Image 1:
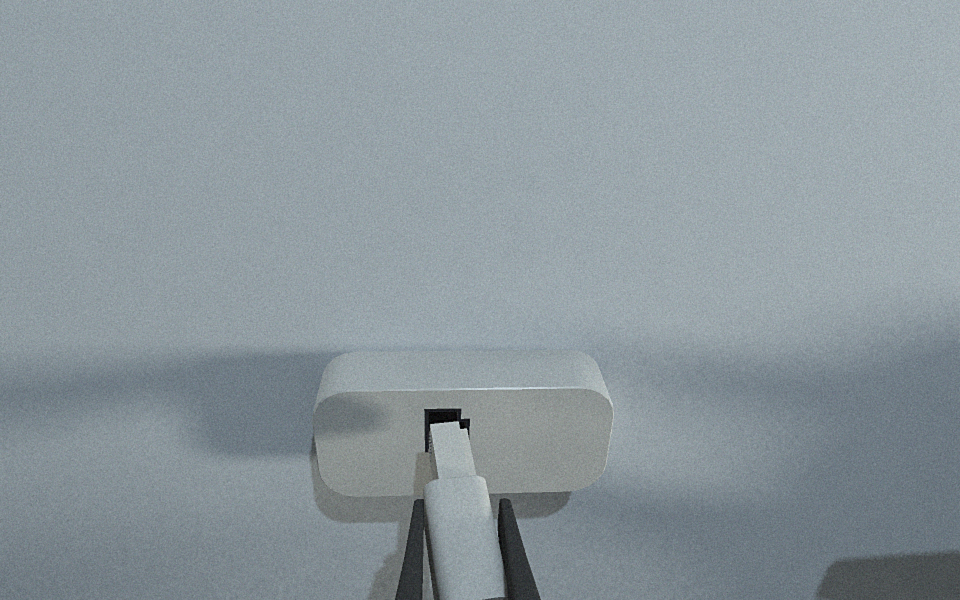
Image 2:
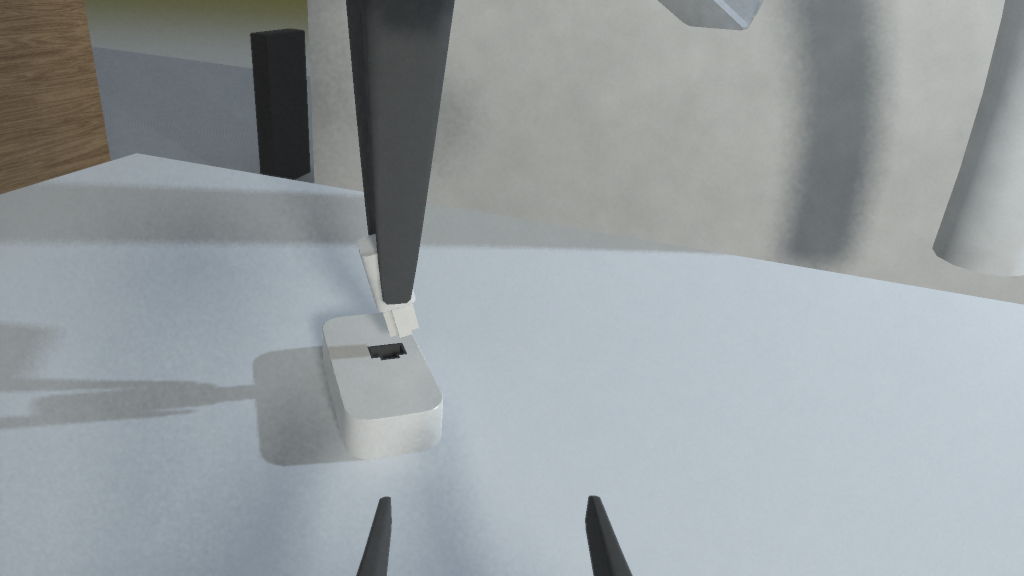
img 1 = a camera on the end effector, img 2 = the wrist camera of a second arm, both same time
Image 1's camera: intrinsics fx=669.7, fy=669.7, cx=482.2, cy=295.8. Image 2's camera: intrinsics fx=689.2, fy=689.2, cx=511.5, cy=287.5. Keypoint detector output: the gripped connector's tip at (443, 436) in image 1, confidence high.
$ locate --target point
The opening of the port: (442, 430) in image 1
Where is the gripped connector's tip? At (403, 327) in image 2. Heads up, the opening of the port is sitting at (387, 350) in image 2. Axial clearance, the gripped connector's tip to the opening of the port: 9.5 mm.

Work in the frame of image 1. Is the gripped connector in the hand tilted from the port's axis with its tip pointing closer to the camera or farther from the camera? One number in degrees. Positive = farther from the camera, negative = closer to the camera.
-16

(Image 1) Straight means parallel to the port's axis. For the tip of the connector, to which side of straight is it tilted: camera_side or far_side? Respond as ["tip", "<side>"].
["tip", "camera_side"]

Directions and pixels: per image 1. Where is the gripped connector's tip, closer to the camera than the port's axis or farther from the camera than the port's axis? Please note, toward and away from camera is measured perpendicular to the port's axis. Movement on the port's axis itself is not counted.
closer

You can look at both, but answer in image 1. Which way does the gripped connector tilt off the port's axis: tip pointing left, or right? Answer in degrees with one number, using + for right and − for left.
-8

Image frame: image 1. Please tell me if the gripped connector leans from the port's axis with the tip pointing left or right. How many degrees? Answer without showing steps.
left, 8°
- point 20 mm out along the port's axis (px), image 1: (443, 489)
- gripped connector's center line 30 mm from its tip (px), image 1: (464, 559)
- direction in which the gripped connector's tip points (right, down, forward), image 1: [-0.19, -0.70, 0.69]
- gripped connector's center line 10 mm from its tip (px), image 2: (397, 308)
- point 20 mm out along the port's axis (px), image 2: (387, 305)
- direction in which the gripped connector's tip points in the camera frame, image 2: [0.12, 0.78, 0.62]
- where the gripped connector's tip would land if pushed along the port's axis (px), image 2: (402, 348)
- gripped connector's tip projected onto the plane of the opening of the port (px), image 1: (442, 411)
